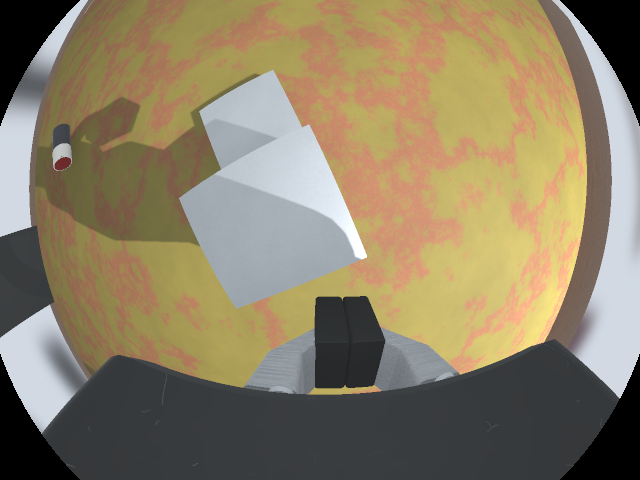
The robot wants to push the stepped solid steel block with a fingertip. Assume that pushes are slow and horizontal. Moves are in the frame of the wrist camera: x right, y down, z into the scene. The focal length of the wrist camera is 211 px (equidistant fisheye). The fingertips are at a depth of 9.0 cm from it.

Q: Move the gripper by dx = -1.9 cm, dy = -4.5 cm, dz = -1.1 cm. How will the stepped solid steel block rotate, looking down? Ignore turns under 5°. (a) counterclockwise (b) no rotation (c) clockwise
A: a

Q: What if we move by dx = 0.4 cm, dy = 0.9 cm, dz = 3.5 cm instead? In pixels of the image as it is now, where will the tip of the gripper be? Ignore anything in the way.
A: (341, 312)

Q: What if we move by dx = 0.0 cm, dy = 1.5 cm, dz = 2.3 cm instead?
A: (336, 328)

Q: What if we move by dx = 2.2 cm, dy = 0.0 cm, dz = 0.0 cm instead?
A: (387, 317)
